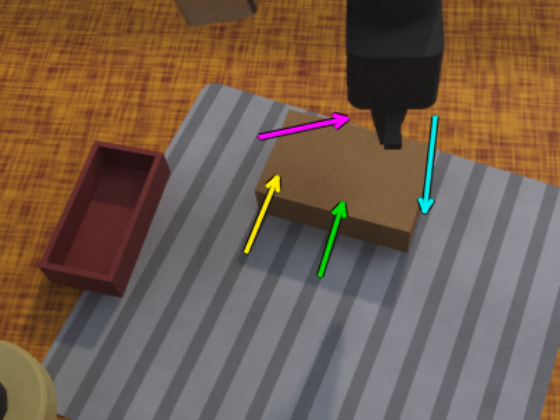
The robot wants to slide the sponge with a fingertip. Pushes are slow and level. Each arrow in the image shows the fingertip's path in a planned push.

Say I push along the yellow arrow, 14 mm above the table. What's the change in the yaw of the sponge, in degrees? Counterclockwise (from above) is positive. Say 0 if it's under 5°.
-22
